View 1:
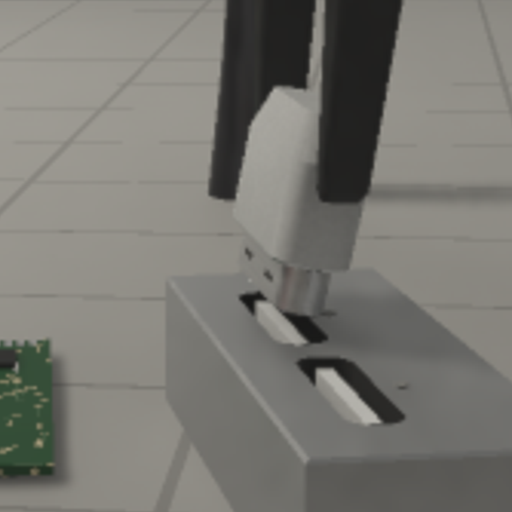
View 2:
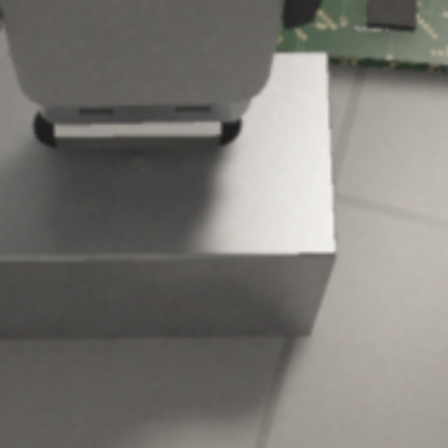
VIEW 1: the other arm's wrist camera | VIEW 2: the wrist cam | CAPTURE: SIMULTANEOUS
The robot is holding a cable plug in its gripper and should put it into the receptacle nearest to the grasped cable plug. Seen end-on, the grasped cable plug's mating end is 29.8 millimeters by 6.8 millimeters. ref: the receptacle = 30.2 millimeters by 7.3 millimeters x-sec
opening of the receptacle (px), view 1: [281, 316]
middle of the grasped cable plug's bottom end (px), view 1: [277, 289]
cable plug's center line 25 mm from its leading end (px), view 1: [316, 110]
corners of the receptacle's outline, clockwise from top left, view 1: [233, 293], [283, 291], [334, 342], [279, 345]
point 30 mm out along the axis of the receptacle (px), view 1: [285, 98]
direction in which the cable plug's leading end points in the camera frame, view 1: [-0.17, 0.95, 0.27]
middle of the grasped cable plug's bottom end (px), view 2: [144, 99]
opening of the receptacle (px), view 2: [137, 124]
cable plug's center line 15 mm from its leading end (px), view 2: [142, 10]
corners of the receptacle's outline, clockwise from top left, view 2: [34, 102], [240, 100], [242, 146], [34, 148]
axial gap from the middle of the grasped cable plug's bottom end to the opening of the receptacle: 4 mm
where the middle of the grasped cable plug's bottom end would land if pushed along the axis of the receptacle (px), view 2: [145, 122]
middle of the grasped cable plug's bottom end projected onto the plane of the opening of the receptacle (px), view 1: [277, 315]
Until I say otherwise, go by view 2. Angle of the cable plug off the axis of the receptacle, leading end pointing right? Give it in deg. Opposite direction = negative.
1
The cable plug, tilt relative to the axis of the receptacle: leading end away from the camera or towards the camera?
away
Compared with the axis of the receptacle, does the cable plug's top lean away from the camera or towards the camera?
towards
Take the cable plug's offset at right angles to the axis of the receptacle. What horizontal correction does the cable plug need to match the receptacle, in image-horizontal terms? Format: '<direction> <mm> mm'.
left 1 mm
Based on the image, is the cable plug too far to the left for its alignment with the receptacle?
No
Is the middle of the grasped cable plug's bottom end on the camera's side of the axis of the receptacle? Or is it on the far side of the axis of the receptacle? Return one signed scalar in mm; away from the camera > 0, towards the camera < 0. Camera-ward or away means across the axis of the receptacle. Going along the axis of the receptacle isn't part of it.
0
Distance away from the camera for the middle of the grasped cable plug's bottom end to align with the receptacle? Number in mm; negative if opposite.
0
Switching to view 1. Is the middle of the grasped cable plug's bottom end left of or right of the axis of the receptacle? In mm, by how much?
left, 1 mm
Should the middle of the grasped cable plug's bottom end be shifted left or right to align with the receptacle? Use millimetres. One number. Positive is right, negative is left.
1
